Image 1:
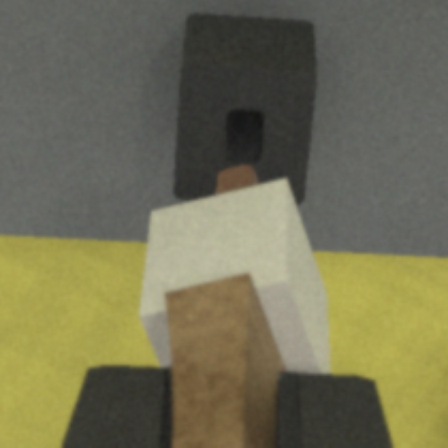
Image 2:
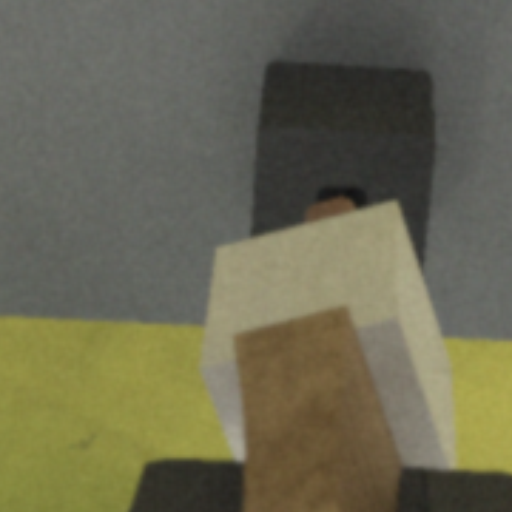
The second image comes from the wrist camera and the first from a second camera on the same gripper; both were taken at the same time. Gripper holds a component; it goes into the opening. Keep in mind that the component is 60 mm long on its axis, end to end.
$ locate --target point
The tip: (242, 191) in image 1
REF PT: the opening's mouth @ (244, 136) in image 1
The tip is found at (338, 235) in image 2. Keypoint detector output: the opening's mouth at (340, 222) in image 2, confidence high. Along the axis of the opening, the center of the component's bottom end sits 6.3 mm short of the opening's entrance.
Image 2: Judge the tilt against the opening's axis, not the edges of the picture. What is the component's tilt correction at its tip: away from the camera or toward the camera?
The tip needs 2° toward the camera.

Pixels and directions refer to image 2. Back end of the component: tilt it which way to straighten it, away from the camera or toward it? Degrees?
Away from the camera, 2°

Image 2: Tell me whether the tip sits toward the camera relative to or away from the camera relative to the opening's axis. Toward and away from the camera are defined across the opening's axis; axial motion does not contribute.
toward

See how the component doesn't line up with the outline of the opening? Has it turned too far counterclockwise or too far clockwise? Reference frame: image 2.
counterclockwise

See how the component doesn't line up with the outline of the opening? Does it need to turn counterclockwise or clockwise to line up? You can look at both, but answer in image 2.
clockwise
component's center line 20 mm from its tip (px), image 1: (238, 317)
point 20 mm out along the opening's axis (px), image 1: (240, 248)
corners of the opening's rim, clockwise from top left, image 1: (226, 108), (265, 110), (260, 165), (222, 162)
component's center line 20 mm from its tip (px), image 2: (333, 381)
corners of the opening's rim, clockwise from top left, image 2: (317, 184), (368, 187), (362, 259), (312, 257)
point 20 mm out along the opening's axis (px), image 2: (334, 367)
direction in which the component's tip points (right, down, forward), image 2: [-0.07, -0.38, 0.92]
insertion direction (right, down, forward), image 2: [-0.07, -0.40, 0.91]
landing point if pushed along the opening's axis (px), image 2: (340, 193)
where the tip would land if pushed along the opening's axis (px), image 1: (243, 158)

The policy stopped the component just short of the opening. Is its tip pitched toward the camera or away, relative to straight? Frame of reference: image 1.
Its tip is pitched toward the camera.
